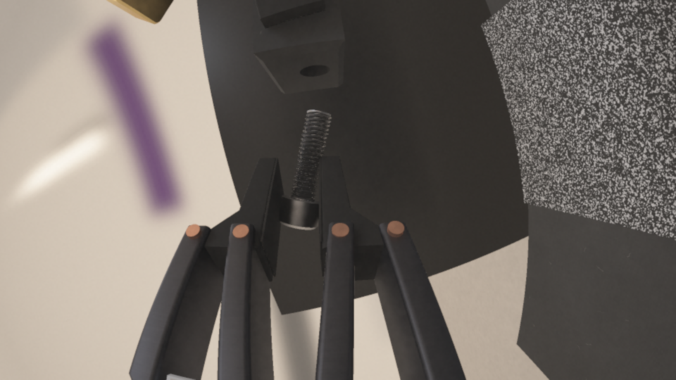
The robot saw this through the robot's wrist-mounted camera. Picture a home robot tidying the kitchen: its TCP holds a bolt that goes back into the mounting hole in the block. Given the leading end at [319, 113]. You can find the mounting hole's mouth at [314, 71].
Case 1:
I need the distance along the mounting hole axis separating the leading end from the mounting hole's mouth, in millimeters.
16
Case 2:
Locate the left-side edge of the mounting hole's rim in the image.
[299, 73]
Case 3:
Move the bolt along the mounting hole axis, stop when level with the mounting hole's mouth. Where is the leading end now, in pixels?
[315, 74]
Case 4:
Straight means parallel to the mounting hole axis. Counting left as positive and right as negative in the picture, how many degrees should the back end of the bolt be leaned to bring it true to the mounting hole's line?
-18°
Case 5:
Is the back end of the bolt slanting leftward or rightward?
It slants leftward.
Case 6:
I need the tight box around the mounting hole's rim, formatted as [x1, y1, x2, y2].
[299, 65, 329, 76]
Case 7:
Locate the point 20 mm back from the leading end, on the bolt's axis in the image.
[308, 164]
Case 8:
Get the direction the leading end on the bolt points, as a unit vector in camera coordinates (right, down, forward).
[0.19, -0.98, -0.04]
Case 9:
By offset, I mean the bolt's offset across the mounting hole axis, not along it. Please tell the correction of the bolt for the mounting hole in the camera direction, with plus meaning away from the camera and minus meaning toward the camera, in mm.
-4 mm
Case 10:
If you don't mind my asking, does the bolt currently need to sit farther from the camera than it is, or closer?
closer
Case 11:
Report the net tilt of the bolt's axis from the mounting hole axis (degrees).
18
